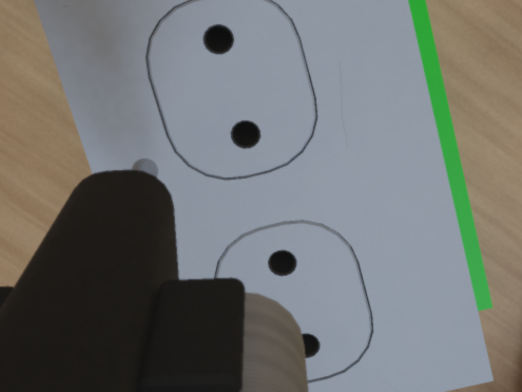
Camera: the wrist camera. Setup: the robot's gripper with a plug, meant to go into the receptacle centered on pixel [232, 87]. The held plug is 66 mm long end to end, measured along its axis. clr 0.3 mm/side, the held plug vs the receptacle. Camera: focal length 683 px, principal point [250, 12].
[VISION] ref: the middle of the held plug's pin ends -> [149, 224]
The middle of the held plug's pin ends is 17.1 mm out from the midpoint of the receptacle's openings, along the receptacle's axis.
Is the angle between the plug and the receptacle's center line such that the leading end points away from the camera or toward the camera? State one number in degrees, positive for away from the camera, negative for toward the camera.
4
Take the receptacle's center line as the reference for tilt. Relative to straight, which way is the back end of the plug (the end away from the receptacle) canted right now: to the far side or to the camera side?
Camera side
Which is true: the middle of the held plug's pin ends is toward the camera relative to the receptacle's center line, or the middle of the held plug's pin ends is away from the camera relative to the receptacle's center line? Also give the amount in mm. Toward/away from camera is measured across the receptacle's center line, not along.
away, 20.7 mm
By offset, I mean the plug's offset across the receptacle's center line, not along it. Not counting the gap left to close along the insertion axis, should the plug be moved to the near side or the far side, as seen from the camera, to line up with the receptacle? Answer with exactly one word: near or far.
near
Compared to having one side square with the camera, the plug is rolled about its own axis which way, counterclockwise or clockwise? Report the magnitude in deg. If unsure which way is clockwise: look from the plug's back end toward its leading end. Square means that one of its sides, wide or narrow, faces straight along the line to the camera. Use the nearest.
counterclockwise, 20°
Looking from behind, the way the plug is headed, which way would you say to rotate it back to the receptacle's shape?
Counterclockwise.
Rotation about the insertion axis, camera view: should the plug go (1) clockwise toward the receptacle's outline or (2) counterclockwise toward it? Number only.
2
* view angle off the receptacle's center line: 18°
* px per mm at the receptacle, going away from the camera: 5.2
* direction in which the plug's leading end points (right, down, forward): [-0.01, -0.15, 0.99]
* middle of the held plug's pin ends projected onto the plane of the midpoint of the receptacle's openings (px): [163, 178]
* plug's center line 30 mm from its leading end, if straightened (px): [111, 348]
